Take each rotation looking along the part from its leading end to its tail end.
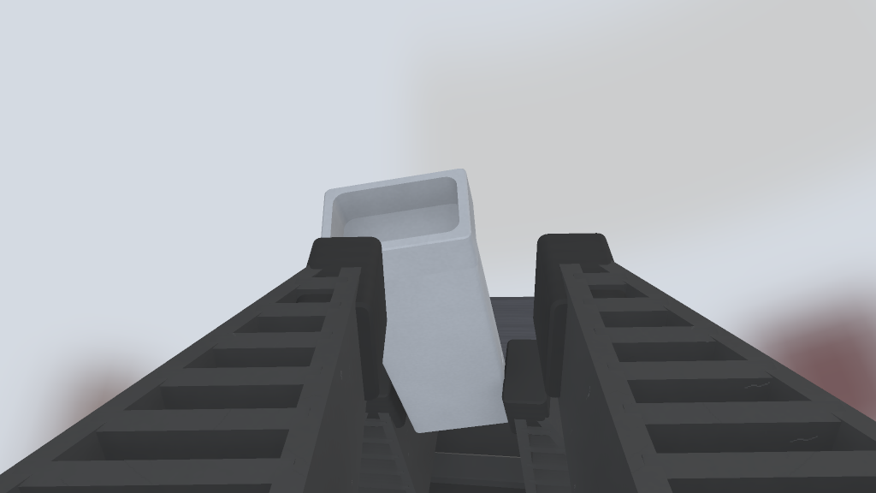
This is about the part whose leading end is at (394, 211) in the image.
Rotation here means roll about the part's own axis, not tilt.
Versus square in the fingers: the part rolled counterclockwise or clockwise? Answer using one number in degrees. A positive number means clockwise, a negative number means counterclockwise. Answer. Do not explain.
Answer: -10

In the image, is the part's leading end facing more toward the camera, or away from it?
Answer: toward

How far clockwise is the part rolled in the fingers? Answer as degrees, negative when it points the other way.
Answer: -10
